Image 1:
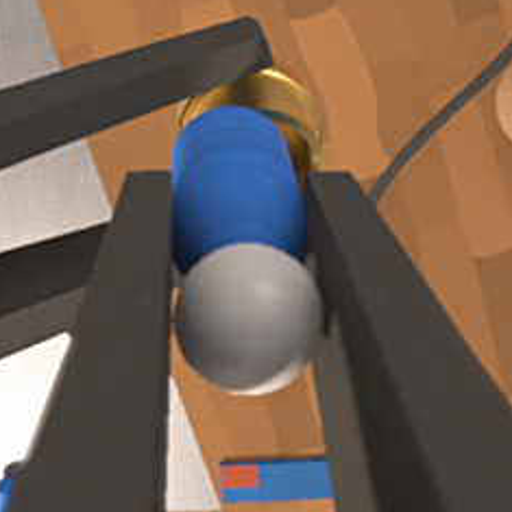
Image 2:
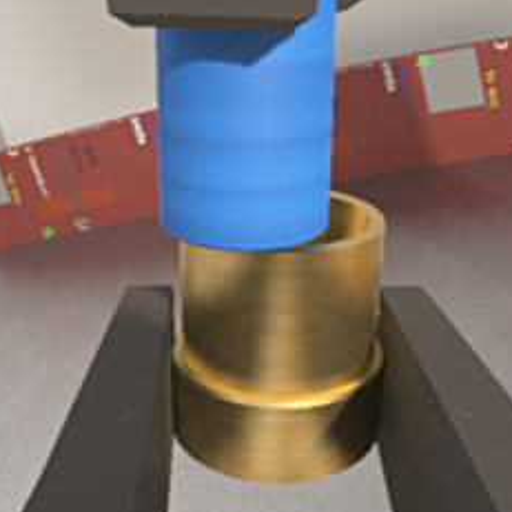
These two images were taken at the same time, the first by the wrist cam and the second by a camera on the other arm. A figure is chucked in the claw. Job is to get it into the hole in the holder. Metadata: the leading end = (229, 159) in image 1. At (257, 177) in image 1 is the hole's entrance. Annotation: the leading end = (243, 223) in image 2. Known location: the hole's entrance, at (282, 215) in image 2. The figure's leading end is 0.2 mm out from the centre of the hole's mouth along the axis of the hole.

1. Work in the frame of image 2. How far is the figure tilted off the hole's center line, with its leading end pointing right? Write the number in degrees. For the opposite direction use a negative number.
0
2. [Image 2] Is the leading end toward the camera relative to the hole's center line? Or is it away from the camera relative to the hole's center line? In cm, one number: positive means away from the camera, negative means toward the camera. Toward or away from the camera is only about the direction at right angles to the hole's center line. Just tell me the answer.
-0.3
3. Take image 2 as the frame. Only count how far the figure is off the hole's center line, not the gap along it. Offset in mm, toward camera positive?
3 mm
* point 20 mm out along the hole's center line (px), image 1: (268, 236)
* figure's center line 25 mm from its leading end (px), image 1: (238, 233)
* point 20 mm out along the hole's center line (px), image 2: (286, 32)
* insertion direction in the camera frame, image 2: [0.00, 0.88, 0.48]
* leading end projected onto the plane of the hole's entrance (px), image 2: (243, 224)
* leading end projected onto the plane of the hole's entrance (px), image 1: (229, 159)
